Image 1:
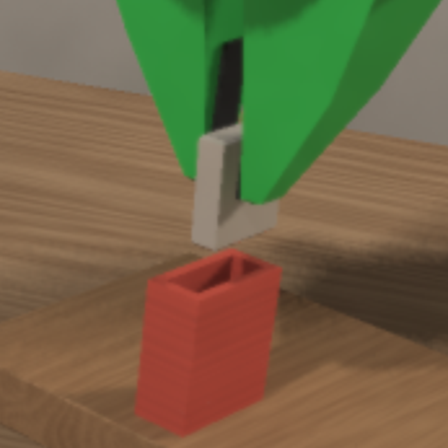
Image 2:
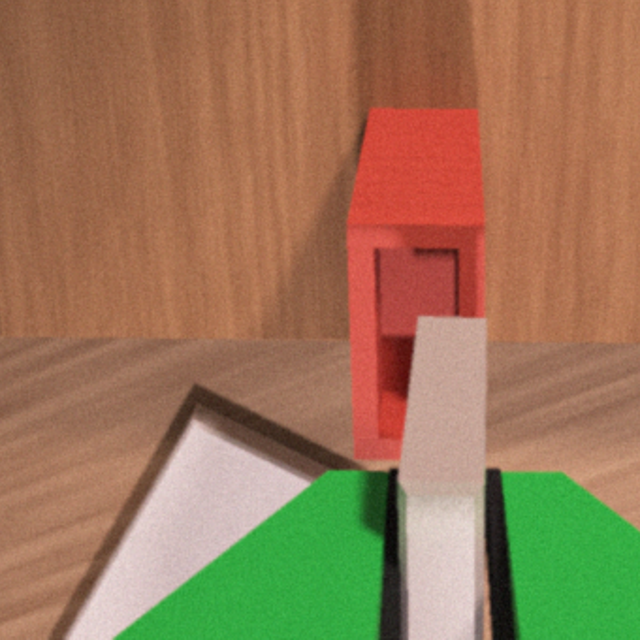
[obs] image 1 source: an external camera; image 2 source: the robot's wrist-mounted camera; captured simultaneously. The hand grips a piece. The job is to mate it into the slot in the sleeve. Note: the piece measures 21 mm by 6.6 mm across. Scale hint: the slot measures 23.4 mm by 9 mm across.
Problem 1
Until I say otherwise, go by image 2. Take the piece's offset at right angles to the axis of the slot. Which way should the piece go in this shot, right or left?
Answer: It should go left.
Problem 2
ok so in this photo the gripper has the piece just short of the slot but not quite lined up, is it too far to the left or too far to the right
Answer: too far to the right
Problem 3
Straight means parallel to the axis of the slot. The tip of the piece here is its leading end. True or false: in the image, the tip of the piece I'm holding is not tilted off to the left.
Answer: True
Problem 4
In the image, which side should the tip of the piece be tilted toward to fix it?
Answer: Left
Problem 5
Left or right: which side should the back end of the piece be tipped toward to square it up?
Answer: Right
